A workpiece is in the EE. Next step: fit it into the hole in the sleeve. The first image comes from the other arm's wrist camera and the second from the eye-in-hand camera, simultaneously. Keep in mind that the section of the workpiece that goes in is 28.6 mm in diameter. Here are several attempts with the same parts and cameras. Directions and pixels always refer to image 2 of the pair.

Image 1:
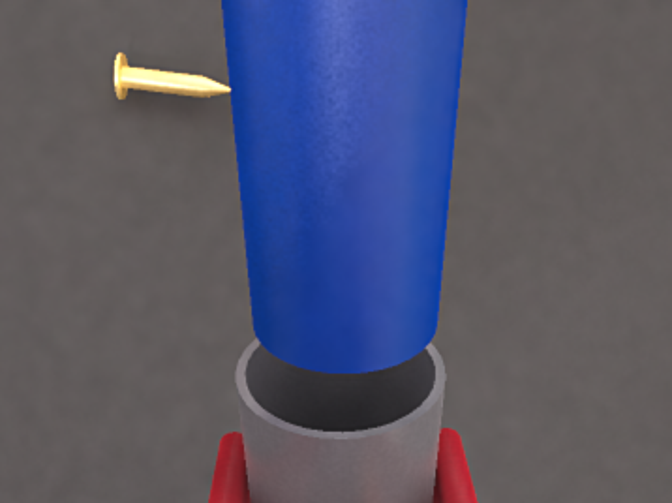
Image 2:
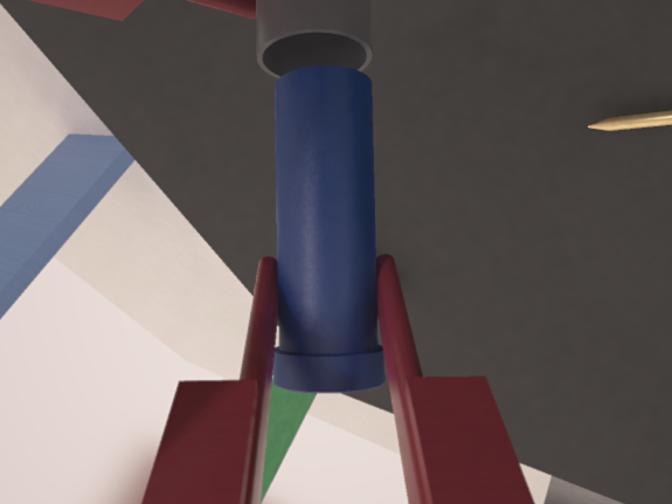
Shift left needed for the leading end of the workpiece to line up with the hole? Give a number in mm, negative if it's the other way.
2

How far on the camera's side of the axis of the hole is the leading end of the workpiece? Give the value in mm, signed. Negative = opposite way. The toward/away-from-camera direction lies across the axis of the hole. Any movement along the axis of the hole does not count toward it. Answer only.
-4

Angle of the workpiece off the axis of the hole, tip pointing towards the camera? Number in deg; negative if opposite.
0

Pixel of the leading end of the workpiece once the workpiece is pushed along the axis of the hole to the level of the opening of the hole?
(322, 65)

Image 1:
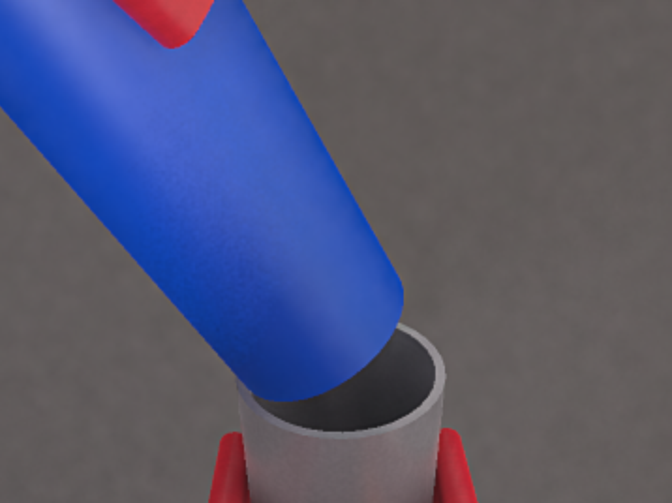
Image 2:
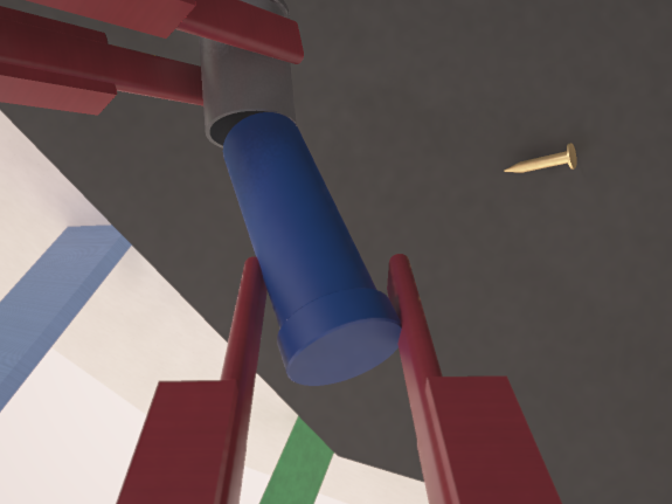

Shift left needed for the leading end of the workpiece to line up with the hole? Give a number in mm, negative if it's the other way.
3

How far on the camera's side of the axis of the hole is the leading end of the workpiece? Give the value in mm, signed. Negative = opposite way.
1

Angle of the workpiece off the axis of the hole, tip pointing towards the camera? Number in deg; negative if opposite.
-26

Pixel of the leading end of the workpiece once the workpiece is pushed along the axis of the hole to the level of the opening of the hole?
(261, 129)
